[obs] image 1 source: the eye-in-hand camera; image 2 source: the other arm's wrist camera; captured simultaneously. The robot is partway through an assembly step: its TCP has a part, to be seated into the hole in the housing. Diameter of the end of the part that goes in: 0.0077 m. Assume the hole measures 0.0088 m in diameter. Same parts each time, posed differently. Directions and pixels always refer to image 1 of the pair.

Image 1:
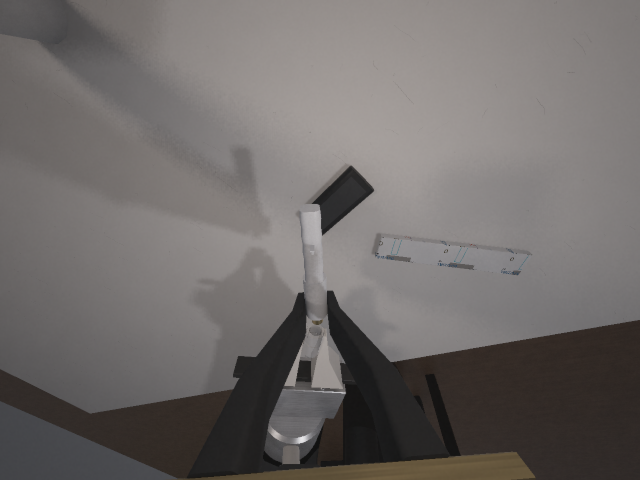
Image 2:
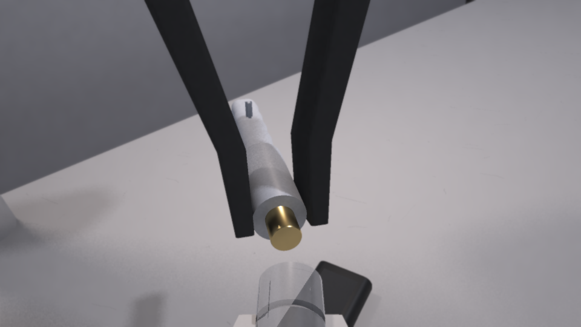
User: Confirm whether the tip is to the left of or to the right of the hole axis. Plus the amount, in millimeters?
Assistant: Left, 1 mm
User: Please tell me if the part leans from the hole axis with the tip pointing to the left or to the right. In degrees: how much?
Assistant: Right, 13°
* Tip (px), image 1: (317, 320)
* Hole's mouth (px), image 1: (315, 330)
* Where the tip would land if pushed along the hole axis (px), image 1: (314, 332)
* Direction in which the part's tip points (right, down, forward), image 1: [0.04, 0.88, 0.48]
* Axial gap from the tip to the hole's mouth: 12 mm

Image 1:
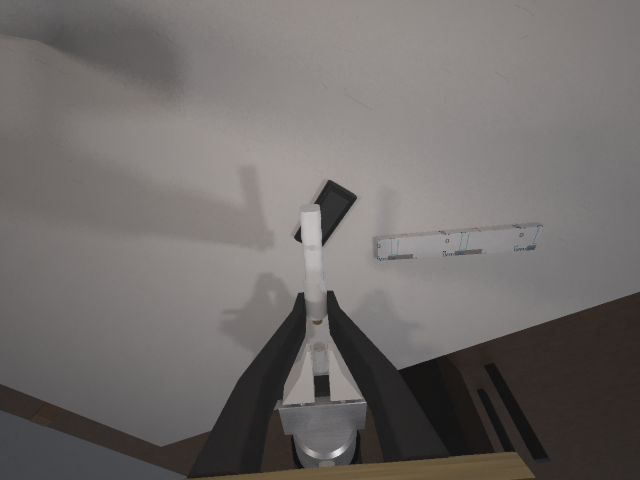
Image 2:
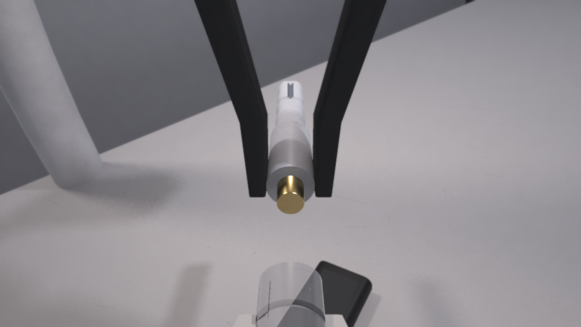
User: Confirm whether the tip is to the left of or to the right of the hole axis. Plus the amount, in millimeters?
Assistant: 0 mm
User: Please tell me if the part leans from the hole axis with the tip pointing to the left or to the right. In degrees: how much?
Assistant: 0°
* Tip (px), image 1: (317, 320)
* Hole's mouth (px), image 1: (319, 346)
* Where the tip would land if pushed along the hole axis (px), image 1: (319, 346)
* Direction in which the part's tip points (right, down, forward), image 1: [0.04, 0.88, 0.48]
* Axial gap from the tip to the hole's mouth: 27 mm

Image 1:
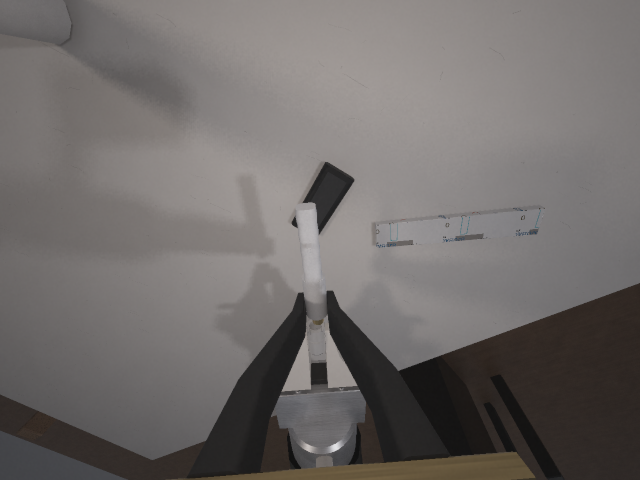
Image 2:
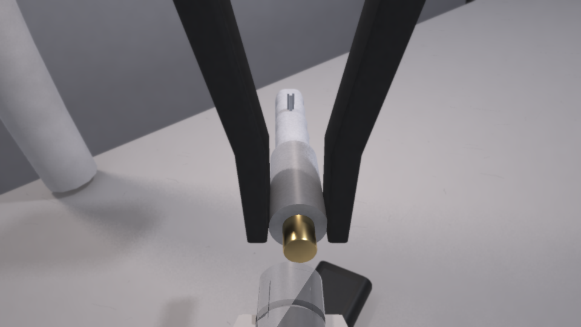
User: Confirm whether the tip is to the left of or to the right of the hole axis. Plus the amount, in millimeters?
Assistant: Right, 2 mm
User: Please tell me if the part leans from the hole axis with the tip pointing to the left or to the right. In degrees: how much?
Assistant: Right, 2°
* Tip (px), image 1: (318, 320)
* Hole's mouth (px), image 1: (315, 325)
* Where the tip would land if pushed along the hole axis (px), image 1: (318, 328)
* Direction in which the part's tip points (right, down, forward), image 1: [0.08, 0.89, 0.45]
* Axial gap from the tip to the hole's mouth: 7 mm

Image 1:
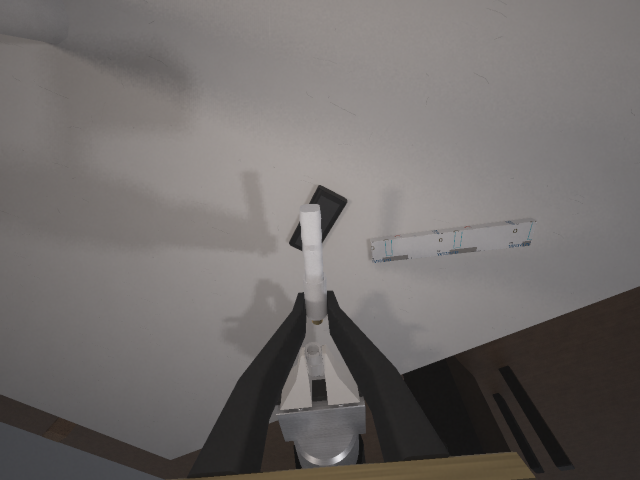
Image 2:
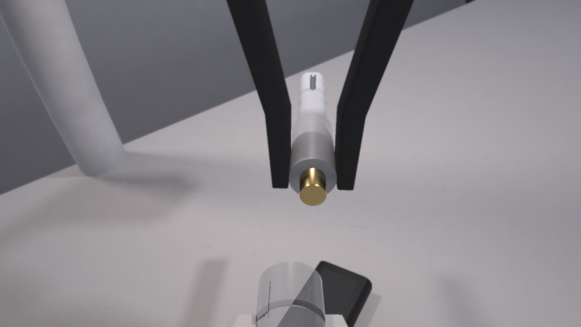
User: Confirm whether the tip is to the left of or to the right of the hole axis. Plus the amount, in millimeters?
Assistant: Right, 6 mm
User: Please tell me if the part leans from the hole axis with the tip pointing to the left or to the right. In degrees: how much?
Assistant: Left, 2°
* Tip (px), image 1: (317, 320)
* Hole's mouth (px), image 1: (312, 349)
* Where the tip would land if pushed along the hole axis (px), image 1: (321, 349)
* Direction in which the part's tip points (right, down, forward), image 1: [0.04, 0.88, 0.48]
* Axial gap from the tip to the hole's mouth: 30 mm
